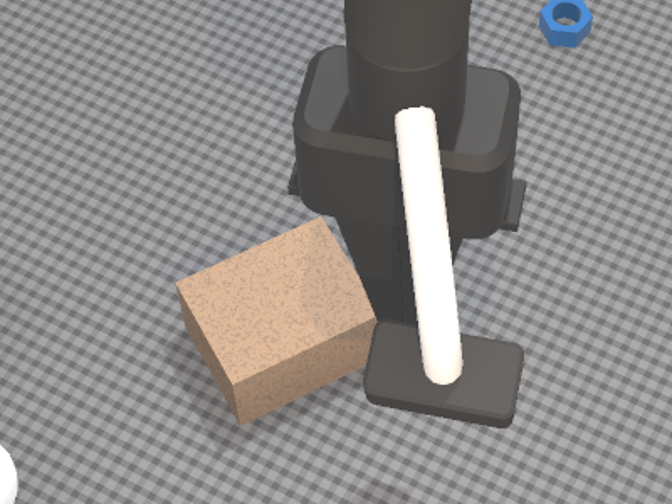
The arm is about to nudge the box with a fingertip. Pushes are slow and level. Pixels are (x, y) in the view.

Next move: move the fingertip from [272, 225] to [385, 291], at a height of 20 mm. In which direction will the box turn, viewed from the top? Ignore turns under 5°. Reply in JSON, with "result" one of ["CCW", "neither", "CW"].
{"result": "CW"}
